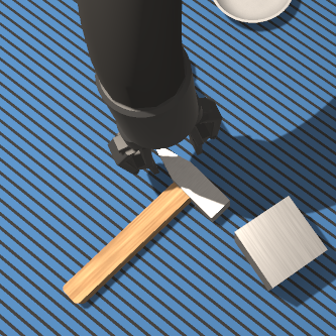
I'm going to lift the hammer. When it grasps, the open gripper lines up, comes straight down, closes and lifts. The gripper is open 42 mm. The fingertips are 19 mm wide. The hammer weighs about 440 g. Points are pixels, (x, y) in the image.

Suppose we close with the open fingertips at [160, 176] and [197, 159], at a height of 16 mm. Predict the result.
It's held firmly, and lifts cleanly.
